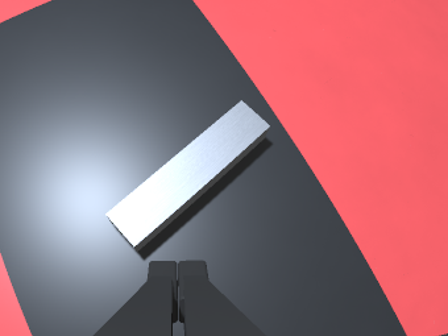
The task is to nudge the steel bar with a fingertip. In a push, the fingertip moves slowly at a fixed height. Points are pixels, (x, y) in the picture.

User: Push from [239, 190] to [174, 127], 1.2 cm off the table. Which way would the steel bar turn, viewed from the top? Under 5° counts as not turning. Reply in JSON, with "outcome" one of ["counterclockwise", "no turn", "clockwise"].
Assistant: {"outcome": "counterclockwise"}
